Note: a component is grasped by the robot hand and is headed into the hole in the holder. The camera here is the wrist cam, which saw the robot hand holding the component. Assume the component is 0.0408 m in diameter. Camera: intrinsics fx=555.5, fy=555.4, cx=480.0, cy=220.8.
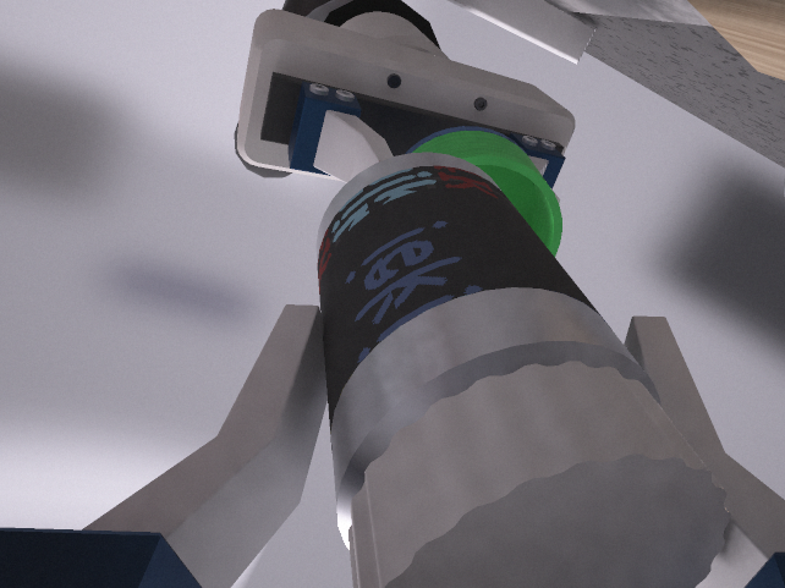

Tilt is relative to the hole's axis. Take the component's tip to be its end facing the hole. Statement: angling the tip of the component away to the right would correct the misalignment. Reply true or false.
true

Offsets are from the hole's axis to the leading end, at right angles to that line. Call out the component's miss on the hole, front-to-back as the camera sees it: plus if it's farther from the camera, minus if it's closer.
-19.3 mm

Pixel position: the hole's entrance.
(477, 238)

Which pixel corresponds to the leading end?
(417, 241)

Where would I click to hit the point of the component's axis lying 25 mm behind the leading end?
(445, 311)

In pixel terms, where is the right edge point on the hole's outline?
(553, 217)

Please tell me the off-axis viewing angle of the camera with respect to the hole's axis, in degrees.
32

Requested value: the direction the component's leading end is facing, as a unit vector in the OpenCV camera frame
[-0.29, -0.45, 0.84]

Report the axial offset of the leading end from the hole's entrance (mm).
26.1

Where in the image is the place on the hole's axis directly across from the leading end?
(497, 294)

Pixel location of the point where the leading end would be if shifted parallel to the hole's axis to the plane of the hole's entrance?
(408, 189)

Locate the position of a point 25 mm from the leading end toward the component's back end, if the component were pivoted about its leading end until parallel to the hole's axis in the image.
(429, 313)

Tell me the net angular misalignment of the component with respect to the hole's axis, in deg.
6
